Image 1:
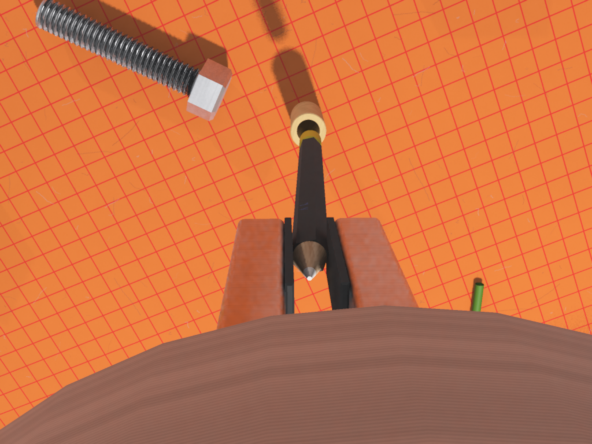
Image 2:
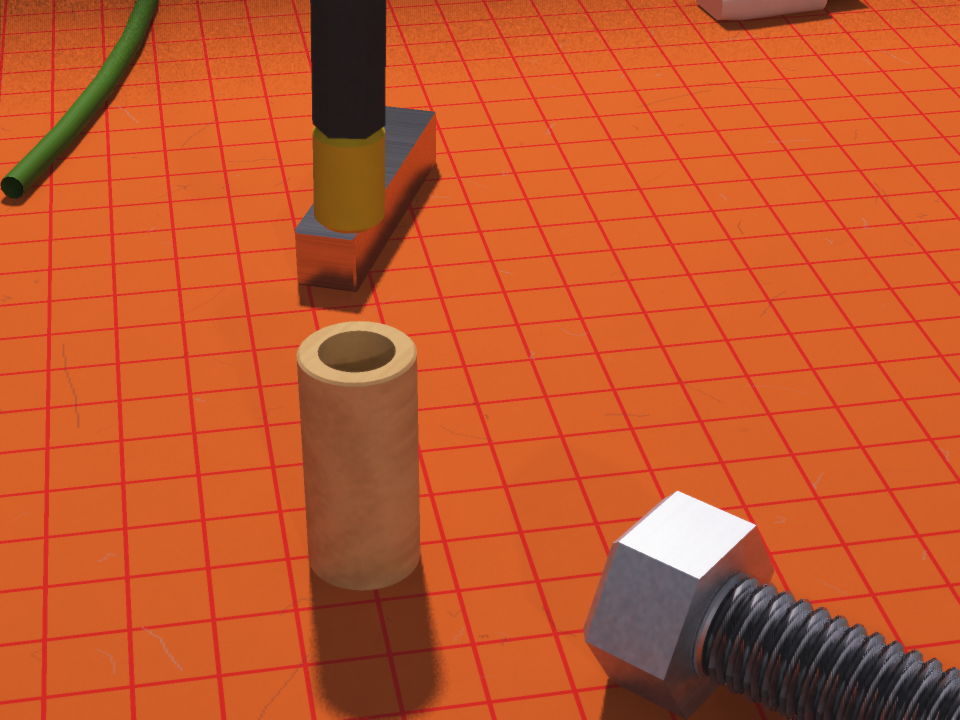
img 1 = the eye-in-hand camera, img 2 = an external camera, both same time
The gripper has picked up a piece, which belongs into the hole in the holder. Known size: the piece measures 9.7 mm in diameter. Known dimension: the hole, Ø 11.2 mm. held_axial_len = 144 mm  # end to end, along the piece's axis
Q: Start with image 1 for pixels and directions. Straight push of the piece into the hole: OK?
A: Yes. It's lined up and straight, so push it straight in.
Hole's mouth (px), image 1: (308, 131)
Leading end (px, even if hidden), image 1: (310, 140)
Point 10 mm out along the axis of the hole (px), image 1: (308, 135)
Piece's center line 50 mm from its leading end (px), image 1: (310, 169)
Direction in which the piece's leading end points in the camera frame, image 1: [0.02, -0.34, 0.94]
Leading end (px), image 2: (349, 220)
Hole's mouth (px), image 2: (356, 351)
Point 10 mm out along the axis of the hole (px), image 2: (354, 290)
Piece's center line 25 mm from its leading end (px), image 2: (348, 50)
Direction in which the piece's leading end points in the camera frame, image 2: [-0.03, 0.84, 0.54]
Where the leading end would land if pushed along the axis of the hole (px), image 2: (354, 350)
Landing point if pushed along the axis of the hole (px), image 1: (309, 131)
